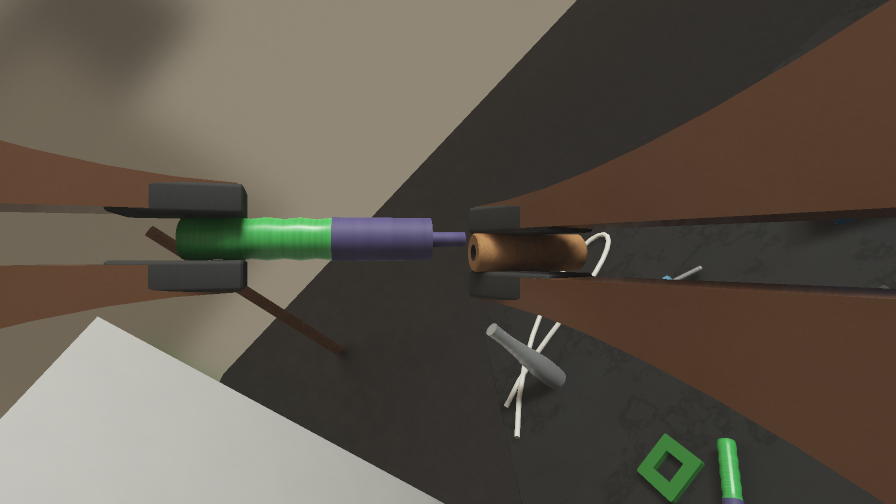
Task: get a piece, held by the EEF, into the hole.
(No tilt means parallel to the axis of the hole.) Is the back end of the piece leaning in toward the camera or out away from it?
away
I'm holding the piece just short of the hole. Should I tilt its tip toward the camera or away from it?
Away from the camera.
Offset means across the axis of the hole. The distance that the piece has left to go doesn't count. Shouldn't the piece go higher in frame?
No
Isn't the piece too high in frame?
Yes
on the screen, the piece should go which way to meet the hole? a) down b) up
a
